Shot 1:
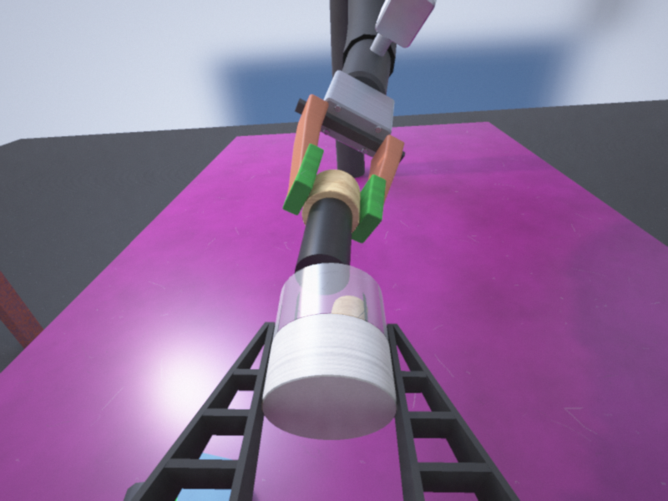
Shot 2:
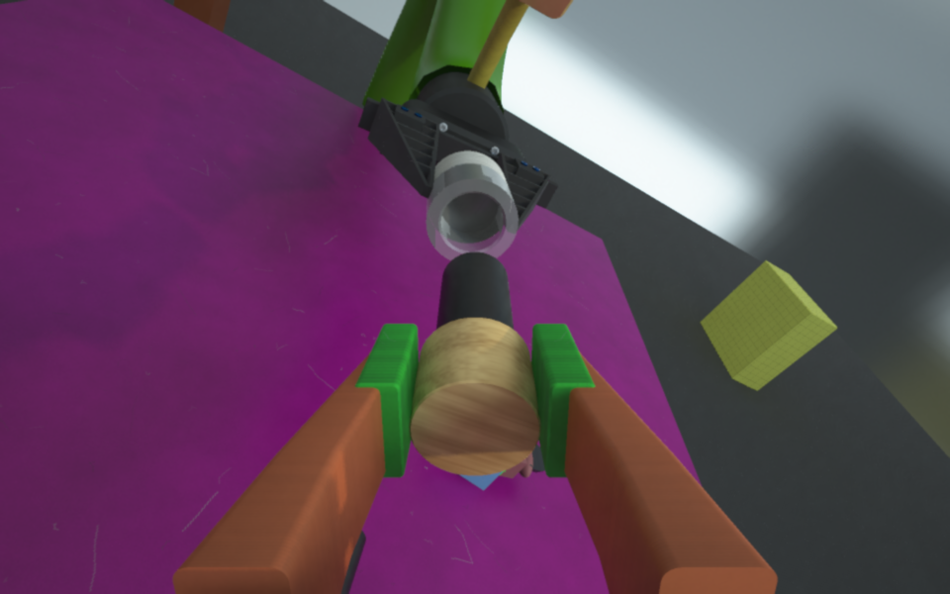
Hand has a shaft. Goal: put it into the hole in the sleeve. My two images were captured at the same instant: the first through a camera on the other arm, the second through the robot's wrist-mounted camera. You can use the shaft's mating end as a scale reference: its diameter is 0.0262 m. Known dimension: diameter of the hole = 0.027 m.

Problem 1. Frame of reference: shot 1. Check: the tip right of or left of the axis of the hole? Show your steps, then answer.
Tip at (321, 275), hole at (331, 301)
Gap along the axis ≈ 27.1 mm
Pushed straight in, it lands at (319, 321)
Its miss has a component of 11.1 px left
Scale that way ≈ 2.49 px/mm
Offset = 11.1 / 2.49 = 4.5 mm
So: left
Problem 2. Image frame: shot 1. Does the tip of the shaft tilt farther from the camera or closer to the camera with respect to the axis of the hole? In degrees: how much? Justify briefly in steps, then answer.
Tip at (321, 275)
50 mm back along its center line: (330, 218)
If it were straight, that would be at (325, 216)
The difference has a component of 1.9 px farther from the camera
At about 1.42 px/mm, that's 1.9 / 1.42 = 1.3 mm
Its tail end leans asin(1.3 / 50) = 1° that way, so its tip points closer to the camera
So: 1° closer
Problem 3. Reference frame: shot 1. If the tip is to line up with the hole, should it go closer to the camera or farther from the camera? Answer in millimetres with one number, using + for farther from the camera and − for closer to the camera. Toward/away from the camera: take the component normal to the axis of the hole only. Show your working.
Shot 1: tip at (321, 275), hole at (331, 301)
Shot 2: tip at (474, 281), hole at (472, 224)
Let g be the gap along the axis, d the offset away from shot 1's camera, and s the offset to the right in shot 1
s ≈ -4.5 mm
In shot 1 it looks 11.8 mm out along the axis: 0.74 g - 0.67 d - 0.01 s = 11.8
In shot 2 it looks 22.4 mm out along the axis: 0.39 g + 0.78 d - 0.48 s = 22.4
Solving: g = 27.1 mm, d = 12.4 mm
So: -12.4
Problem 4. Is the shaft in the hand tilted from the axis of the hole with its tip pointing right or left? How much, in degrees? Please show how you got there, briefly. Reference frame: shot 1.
Tip at (321, 275)
50 mm back along its center line: (330, 218)
If it were straight, that would be at (325, 216)
The difference has a component of 5.4 px right
At about 1.71 px/mm, that's 5.4 / 1.71 = 3.2 mm
Its tail end leans asin(3.2 / 50) = 4° that way, so its tip points left
So: 4° left
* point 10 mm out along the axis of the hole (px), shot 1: (331, 282)
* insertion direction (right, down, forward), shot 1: [-0.01, 0.64, -0.77]
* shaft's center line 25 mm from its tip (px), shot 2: (474, 316)
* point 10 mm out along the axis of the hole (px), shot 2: (474, 233)
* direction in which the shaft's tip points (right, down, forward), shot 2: [0.00, -0.51, 0.86]
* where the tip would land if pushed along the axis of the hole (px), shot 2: (470, 251)
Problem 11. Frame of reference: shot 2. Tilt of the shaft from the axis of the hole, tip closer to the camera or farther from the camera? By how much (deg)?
1° farther
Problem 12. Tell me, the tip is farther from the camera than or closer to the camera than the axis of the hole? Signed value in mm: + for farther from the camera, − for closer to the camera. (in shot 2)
13.0
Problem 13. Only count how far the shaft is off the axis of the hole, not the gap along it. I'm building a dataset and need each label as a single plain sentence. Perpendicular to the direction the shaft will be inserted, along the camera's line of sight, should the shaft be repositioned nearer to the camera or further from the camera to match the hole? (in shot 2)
It should be repositioned nearer to the camera.
